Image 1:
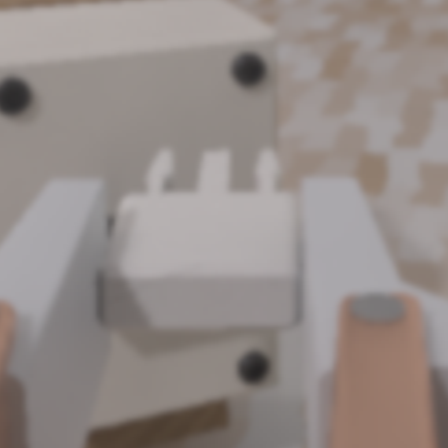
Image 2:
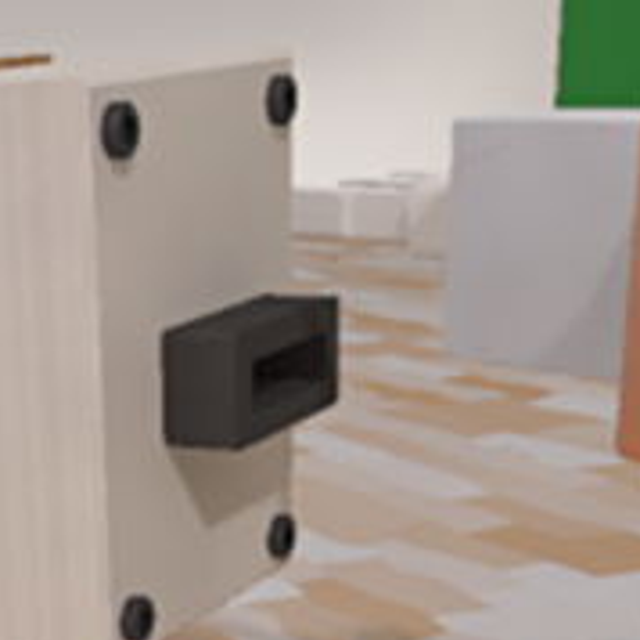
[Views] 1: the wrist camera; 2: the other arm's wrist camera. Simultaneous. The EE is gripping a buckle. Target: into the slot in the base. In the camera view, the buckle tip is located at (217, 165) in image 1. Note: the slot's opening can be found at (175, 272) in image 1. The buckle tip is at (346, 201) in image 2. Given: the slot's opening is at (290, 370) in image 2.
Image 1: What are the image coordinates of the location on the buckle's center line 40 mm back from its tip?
(199, 300)
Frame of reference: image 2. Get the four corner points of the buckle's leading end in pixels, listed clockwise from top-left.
(291, 186), (400, 170), (399, 216), (291, 234)
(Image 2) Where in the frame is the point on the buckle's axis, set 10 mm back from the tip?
(414, 204)
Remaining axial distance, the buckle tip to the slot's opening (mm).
4.1 mm
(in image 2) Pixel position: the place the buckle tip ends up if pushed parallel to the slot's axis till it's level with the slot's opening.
(313, 202)
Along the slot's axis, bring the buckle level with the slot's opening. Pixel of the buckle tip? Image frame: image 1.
(209, 156)
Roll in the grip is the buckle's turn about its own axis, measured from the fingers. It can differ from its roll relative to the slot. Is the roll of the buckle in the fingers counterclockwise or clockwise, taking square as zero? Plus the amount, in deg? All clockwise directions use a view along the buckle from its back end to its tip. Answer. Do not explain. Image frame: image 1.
0.0 degrees
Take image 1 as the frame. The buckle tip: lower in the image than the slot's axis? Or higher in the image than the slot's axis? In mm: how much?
higher, 17.8 mm
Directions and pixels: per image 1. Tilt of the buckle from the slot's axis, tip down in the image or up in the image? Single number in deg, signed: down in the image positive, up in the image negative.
-0.4
